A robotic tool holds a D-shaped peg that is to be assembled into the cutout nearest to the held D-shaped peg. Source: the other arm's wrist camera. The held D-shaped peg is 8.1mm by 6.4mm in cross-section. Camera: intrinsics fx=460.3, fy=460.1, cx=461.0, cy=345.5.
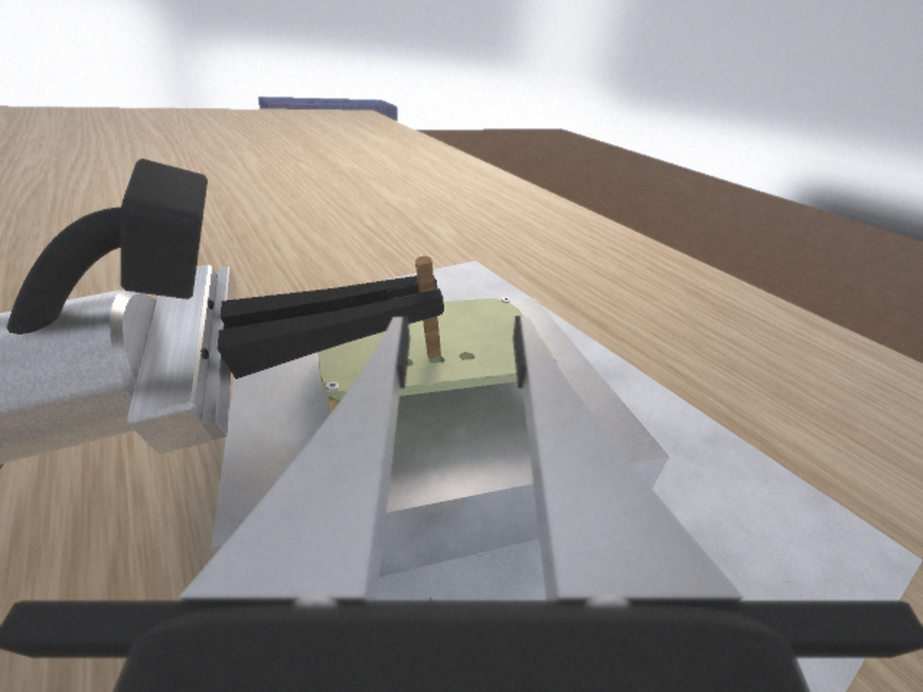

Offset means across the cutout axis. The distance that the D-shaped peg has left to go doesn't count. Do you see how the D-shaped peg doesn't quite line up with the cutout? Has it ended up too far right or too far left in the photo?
It's ended up too far left.
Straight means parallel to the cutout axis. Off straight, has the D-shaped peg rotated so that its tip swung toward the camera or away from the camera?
Away from the camera
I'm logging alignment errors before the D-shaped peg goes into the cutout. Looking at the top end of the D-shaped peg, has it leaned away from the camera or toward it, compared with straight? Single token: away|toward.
toward
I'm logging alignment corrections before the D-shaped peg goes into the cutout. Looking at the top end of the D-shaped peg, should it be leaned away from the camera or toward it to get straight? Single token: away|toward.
away
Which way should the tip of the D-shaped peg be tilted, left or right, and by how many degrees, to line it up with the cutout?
Left, 8 degrees
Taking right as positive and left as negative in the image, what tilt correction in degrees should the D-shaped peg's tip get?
-8°
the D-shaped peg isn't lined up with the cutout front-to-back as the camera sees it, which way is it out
back, away from the camera
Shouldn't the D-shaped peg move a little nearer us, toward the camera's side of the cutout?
Yes
